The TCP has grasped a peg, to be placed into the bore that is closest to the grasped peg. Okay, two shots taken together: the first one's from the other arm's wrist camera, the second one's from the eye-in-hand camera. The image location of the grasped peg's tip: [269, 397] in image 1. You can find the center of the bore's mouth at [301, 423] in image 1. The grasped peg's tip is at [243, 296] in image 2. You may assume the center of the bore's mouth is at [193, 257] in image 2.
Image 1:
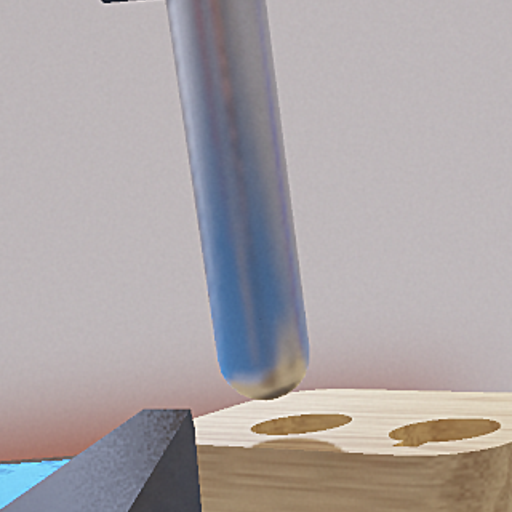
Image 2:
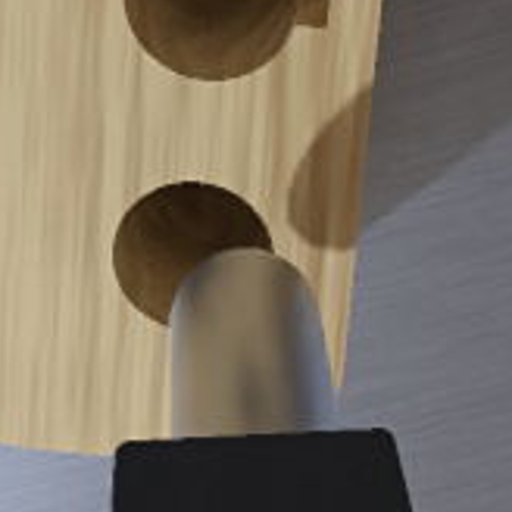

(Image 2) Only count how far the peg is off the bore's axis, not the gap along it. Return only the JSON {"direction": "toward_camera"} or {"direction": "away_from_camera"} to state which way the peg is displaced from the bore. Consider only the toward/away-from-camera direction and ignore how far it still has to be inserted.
{"direction": "away_from_camera"}
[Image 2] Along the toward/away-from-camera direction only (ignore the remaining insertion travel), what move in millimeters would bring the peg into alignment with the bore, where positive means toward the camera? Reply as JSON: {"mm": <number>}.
{"mm": 1}
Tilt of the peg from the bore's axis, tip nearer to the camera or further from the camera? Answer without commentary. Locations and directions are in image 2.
further
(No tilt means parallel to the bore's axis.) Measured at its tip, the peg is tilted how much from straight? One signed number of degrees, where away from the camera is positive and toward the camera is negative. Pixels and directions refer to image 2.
+3.0°
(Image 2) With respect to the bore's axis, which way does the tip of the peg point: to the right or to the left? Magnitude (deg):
4.8° left
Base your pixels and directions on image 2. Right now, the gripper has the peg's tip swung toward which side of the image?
Left
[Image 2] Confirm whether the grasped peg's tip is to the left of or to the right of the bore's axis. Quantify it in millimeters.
6 mm right
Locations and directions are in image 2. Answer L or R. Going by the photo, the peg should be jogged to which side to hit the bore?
L
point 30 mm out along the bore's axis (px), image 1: [282, 247]
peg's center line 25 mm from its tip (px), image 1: [249, 249]
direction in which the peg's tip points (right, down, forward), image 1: [0.10, 0.95, 0.30]
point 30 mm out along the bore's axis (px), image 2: [166, 381]
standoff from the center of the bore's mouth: 6 mm
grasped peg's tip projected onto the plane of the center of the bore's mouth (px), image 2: [246, 274]
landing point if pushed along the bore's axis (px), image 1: [273, 430]
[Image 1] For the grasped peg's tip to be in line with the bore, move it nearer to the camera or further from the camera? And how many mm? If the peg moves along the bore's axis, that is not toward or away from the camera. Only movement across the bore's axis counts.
4 mm further
